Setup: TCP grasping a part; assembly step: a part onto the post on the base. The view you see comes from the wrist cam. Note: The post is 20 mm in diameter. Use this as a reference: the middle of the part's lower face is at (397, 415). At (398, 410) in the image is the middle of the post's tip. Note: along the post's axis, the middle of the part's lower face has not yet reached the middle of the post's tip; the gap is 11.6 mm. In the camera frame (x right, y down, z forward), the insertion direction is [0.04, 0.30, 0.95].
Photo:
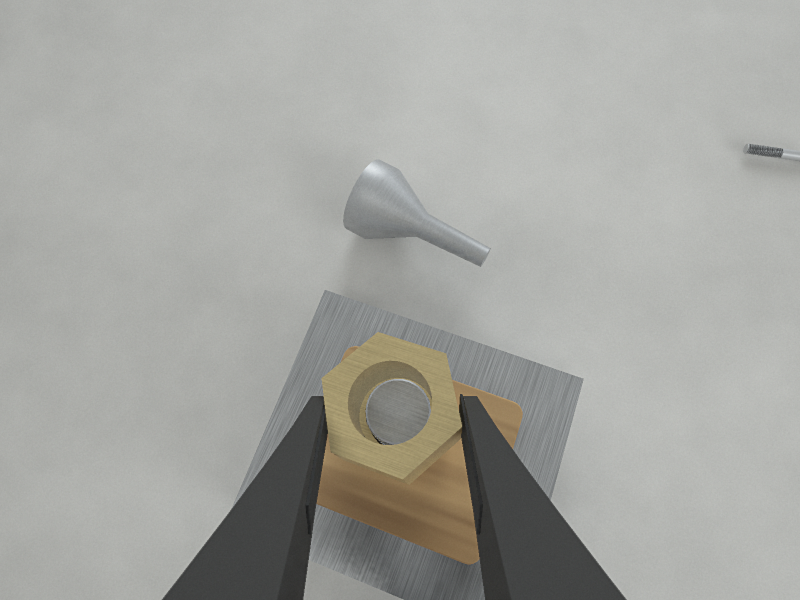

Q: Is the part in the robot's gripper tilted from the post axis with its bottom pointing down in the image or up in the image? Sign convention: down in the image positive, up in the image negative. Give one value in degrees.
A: 5
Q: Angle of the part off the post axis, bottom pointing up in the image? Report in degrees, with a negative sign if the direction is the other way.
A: -5
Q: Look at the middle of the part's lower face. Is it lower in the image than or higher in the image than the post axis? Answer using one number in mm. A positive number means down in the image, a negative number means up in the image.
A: 2.5
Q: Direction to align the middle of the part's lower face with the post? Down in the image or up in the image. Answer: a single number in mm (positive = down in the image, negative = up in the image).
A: -2.5
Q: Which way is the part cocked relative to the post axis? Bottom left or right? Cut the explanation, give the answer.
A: Right
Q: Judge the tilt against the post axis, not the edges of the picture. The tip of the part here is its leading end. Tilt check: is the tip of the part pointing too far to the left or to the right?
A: right
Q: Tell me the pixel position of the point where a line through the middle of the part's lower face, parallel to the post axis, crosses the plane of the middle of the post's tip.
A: (398, 419)
